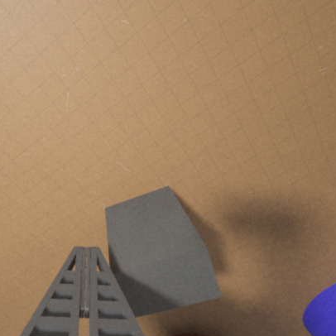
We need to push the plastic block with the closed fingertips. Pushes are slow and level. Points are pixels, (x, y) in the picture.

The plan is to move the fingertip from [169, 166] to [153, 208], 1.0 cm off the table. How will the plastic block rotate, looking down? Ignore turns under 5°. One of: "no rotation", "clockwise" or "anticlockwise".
clockwise
